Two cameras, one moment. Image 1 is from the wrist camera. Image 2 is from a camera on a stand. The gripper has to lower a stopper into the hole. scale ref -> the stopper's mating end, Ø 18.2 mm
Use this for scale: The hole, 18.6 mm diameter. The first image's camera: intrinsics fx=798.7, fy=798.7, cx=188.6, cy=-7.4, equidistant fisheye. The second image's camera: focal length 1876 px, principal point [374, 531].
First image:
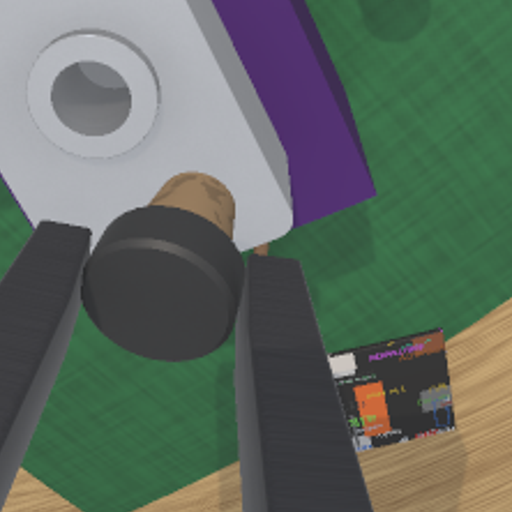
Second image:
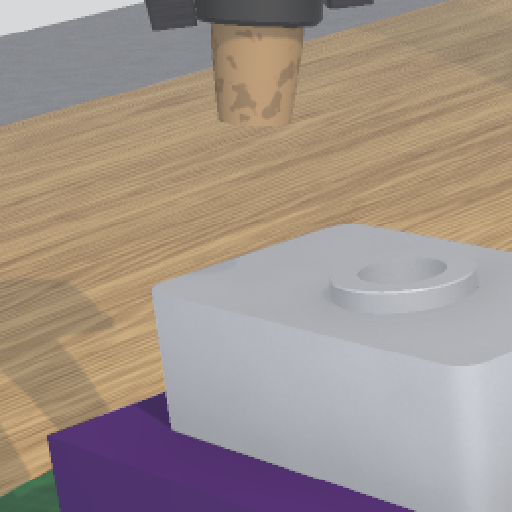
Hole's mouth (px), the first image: [90, 99]
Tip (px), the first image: [196, 205]
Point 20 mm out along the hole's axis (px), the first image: [73, 137]
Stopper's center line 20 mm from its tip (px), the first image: [170, 268]
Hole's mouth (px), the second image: [402, 270]
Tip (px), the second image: [254, 121]
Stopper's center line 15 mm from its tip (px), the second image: [256, 44]
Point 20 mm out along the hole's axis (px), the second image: [393, 174]
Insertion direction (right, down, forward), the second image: [0.09, 0.91, 0.40]
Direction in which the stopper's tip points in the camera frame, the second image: [-0.05, 0.95, 0.32]
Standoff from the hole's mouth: 33.5 mm
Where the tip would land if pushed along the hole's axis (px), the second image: [274, 283]
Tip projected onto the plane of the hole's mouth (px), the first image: [205, 130]
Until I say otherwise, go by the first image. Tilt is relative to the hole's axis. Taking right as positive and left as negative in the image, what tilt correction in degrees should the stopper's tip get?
-8°
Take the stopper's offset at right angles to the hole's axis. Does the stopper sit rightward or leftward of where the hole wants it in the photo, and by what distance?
Rightward, 26.7 mm
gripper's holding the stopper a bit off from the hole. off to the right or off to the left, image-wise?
to the right
